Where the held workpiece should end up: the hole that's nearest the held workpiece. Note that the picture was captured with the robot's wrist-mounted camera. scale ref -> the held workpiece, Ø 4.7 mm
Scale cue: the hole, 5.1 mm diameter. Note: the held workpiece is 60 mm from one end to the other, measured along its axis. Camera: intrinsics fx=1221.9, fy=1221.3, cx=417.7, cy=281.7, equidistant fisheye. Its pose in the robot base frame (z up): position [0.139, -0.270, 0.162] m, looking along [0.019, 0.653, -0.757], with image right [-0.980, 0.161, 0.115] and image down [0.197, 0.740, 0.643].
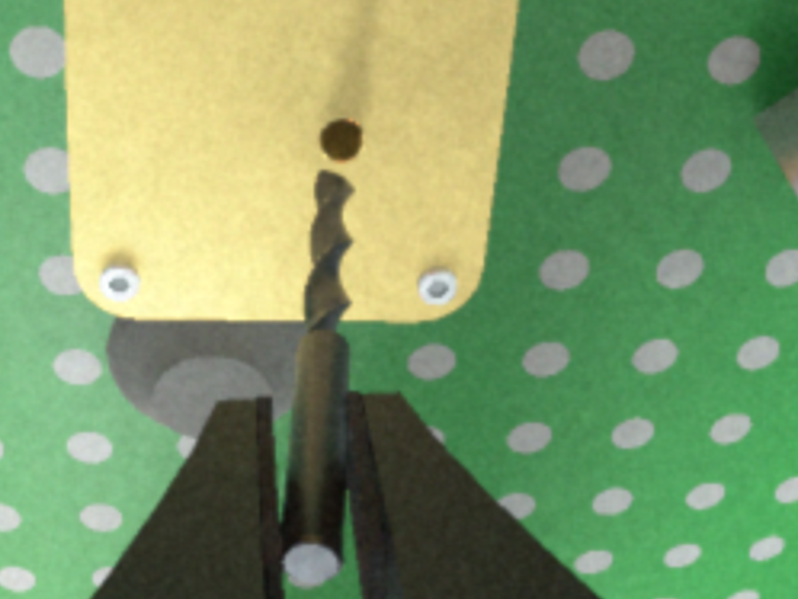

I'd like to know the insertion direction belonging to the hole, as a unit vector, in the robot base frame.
[0.05, 0.16, -0.99]
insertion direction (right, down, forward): [-0.13, -0.51, 0.85]

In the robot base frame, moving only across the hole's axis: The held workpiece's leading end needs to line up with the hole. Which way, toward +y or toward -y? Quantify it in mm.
-y, 2.9 mm
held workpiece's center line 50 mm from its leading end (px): (316, 473)
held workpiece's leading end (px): (335, 182)

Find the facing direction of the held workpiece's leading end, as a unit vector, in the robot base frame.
[-0.06, 0.18, -0.98]

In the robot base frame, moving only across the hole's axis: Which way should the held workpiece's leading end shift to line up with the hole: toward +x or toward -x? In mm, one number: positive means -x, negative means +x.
1.6

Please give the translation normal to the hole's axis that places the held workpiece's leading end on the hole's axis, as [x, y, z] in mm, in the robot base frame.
[-1.6, -2.9, -0.5]

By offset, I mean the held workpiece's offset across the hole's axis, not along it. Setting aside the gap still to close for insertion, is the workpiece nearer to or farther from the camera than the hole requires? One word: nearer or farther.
farther
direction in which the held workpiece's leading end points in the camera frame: [-0.03, -0.51, 0.86]

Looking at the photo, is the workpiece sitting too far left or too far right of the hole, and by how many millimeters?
Too far left, 1.5 mm

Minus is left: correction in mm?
1.5 mm
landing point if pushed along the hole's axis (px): (333, 167)
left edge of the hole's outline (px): (319, 145)
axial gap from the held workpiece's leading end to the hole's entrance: 3.9 mm

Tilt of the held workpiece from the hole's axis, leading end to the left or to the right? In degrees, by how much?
right, 6°

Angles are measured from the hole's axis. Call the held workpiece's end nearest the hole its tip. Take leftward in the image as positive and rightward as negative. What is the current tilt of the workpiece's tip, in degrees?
-6°
